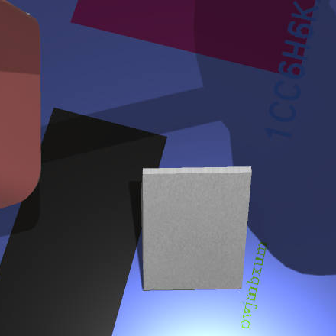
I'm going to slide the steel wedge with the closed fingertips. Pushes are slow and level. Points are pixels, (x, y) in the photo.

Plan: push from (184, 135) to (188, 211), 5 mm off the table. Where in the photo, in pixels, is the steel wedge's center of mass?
(192, 220)

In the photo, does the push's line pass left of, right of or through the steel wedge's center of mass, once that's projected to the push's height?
Through it

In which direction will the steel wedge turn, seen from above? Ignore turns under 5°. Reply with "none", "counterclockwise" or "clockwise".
none
